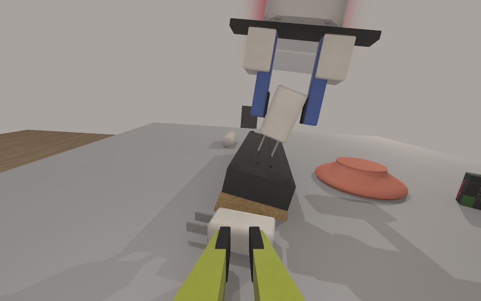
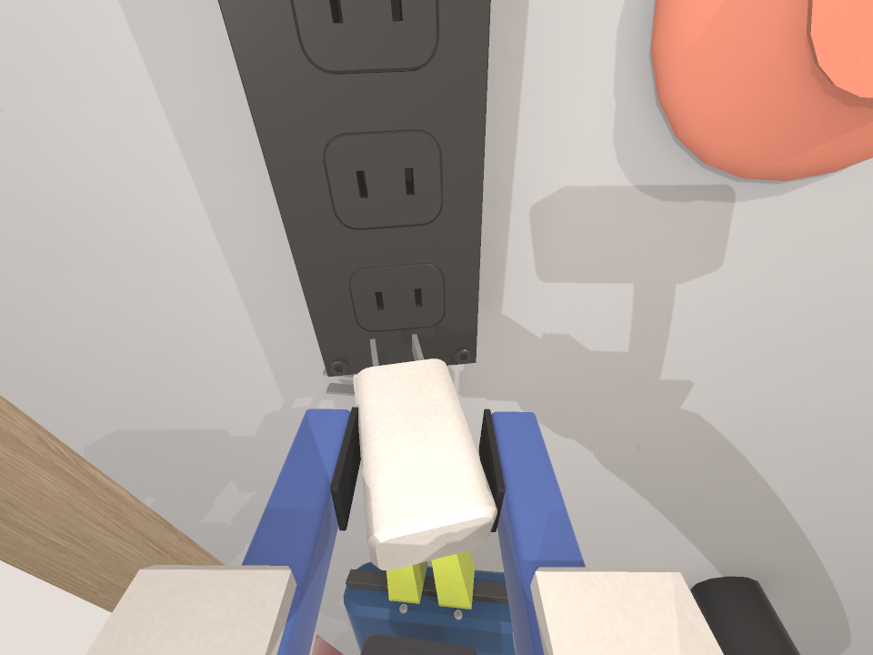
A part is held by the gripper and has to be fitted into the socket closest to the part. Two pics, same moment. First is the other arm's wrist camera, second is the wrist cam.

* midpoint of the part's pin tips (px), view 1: [265, 152]
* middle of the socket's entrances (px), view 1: [264, 164]
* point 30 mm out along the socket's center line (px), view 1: [272, 134]
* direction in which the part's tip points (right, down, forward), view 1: [-0.34, 0.87, 0.35]
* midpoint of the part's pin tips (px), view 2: [393, 343]
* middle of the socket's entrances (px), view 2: [399, 299]
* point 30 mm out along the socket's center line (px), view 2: [401, 358]
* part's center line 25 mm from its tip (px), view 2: [407, 407]
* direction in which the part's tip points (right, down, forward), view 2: [-0.23, -0.63, 0.75]
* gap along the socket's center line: 0.0135 m
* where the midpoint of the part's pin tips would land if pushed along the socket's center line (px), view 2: [393, 319]
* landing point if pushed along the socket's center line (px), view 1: [261, 166]
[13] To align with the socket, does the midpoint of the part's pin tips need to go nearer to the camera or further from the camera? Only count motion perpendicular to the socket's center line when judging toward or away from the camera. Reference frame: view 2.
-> nearer
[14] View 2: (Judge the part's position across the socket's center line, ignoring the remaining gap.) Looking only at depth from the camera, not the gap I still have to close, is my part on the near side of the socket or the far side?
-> It's on the far side.
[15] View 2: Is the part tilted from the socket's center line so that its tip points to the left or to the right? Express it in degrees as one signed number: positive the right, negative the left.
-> -7
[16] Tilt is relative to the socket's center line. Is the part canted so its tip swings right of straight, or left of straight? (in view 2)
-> Left
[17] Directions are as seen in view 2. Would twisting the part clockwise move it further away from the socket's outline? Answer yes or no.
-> Yes
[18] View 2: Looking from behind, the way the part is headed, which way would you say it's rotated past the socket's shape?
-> Clockwise.
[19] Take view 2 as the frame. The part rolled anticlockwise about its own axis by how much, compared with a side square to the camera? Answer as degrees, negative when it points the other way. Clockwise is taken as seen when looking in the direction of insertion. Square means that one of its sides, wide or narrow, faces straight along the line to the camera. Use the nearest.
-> -7
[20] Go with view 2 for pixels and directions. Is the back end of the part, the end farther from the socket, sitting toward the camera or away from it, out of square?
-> Away from it
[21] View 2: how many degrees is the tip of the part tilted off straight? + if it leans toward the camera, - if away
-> +4°
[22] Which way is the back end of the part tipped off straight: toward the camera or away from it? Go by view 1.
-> The back end is tipped toward the camera.
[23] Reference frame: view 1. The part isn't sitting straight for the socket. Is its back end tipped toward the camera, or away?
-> Toward
